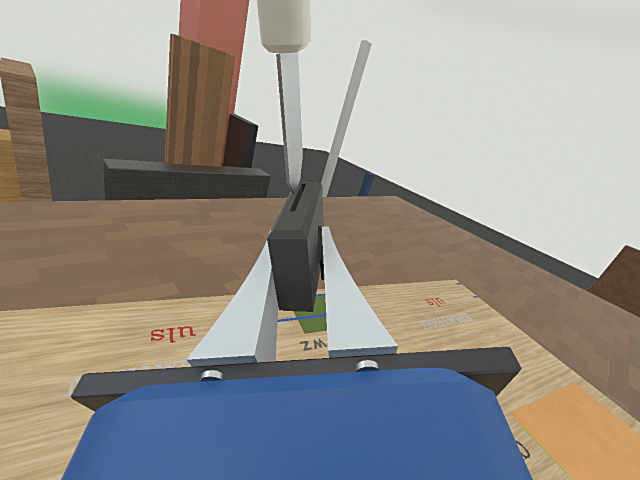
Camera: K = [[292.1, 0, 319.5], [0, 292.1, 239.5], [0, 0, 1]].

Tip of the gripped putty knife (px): [296, 186]

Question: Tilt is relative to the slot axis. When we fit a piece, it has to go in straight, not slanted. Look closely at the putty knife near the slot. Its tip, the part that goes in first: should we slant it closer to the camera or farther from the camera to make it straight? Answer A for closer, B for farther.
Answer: A

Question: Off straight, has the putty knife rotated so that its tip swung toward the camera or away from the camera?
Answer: Away from the camera
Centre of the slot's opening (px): [298, 196]

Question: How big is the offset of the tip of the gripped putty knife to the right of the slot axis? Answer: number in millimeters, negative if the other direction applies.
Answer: -0.5
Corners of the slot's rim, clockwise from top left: [301, 183], [306, 183], [295, 211], [289, 211]
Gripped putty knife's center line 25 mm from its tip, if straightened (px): [290, 119]
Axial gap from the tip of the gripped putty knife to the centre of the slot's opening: 1.3 mm

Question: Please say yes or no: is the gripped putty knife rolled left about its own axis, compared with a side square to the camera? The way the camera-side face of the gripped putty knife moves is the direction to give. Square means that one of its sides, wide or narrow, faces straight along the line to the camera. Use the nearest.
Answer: Yes
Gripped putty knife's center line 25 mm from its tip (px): [292, 121]

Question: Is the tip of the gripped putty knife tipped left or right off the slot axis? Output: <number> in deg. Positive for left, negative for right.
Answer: 1.8

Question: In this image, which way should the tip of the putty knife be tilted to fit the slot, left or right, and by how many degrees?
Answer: Right, 1.8 degrees

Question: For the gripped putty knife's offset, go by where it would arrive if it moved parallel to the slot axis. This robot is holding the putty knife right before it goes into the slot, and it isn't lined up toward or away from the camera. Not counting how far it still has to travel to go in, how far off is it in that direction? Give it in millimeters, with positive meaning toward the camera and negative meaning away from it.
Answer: -7.2 mm

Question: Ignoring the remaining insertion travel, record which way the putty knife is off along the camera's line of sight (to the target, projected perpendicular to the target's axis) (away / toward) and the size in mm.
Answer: Away, 7.2 mm
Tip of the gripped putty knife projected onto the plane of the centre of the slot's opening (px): [296, 189]
